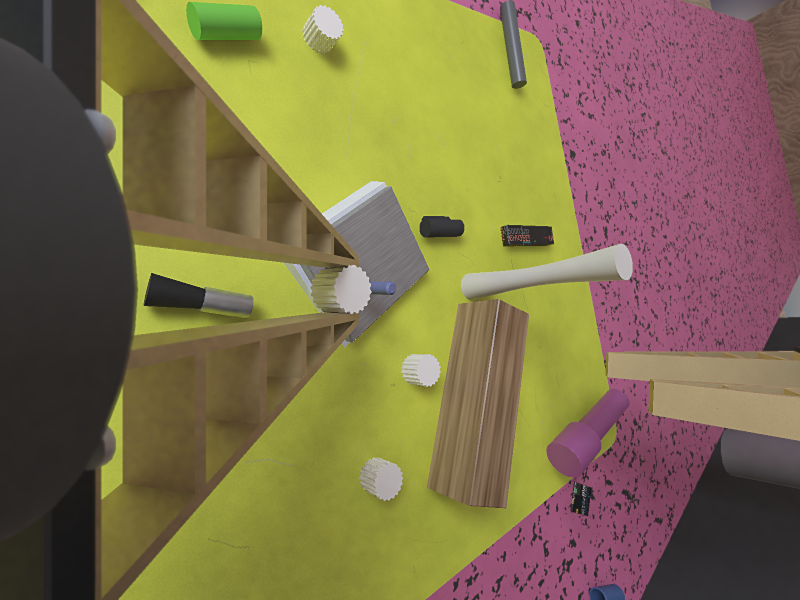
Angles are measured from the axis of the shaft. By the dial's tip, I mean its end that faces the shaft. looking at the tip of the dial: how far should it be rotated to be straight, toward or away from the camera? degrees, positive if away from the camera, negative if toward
+5°
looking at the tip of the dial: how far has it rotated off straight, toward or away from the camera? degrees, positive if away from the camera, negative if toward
-5°
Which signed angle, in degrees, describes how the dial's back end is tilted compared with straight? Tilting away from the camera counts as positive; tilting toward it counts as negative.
+5°
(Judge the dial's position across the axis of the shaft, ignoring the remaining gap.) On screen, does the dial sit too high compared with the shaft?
No
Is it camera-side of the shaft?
Yes.
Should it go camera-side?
No.
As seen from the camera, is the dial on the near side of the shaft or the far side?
near
